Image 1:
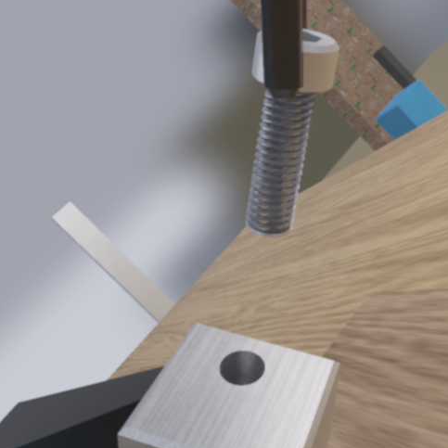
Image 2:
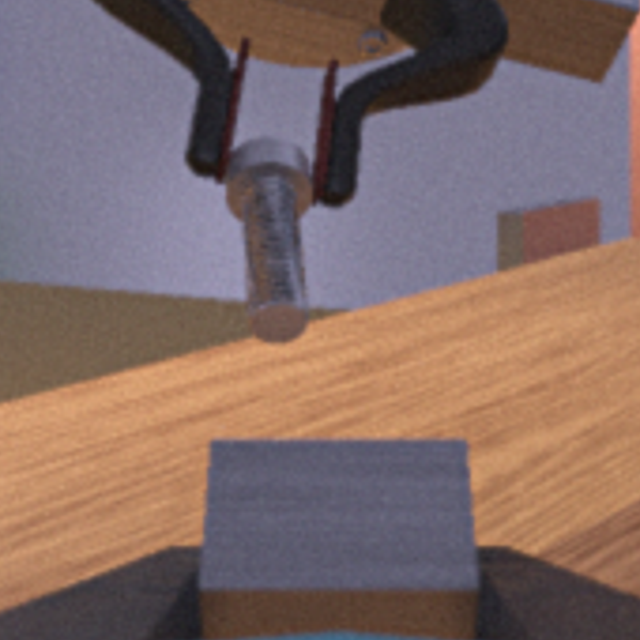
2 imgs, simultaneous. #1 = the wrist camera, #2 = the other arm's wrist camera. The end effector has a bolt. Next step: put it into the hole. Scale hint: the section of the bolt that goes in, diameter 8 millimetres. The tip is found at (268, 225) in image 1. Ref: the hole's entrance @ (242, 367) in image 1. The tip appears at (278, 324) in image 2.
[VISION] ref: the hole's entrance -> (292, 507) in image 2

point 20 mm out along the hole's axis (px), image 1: (246, 279)
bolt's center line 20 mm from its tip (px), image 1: (286, 114)
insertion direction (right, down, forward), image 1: [-0.09, 0.91, 0.41]
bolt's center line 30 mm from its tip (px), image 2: (267, 178)
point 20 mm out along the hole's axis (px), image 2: (296, 371)
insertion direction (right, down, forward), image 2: [0.00, 0.67, -0.75]
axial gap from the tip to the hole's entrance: 30.0 mm
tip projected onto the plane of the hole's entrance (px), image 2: (271, 521)
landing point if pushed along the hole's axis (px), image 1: (260, 361)

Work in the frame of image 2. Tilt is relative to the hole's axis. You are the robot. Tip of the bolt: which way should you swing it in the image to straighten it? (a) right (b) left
b

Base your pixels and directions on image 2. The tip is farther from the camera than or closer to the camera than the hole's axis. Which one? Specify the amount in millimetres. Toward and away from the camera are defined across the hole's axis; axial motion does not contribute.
farther, 2.7 mm

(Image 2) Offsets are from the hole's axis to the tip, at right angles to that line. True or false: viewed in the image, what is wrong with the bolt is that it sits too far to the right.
False

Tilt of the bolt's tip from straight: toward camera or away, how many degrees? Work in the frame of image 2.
Toward, 4°

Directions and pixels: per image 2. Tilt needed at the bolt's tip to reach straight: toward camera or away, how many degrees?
Away, 4°

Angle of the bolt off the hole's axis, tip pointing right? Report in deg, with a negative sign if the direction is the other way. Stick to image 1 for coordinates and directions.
-5

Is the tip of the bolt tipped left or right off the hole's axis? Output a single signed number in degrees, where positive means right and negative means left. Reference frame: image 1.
-5

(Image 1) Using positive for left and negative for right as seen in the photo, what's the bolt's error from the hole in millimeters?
-3.3 mm

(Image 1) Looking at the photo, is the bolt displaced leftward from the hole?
No
